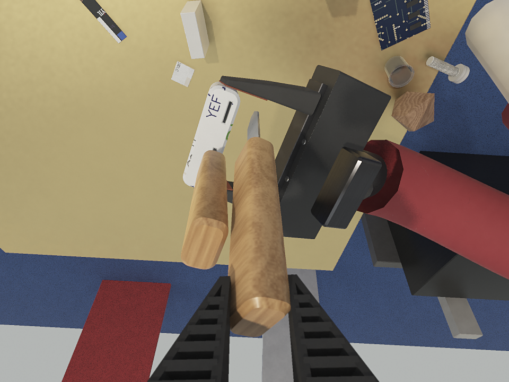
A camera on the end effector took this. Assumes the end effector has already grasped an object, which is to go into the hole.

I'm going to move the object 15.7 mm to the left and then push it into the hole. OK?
No. Swing the object's rear end 4.8° to the right and 16.9° toward the top of the picture, pivoting on its tip. Roll it 4.3° anticlockwise, as seen from its rear end. Then make that move, and guide it straight in.
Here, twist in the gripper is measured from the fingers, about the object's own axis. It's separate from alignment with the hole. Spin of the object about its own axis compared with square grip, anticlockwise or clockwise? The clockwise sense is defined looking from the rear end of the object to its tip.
clockwise
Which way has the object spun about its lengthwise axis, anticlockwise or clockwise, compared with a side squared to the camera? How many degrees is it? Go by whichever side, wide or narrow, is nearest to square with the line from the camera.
27.2° clockwise
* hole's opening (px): (227, 112)
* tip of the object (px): (252, 114)
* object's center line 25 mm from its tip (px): (253, 135)
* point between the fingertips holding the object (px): (258, 278)
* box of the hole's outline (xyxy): [222, 101, 232, 123]
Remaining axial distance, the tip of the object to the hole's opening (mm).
Can't tell exactly from nearly end-on: roughly 0 to 13 mm. A side view would help.
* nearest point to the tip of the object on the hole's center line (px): (227, 115)
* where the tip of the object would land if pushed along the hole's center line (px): (251, 111)
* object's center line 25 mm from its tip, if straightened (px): (257, 123)
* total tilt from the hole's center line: 17.6°
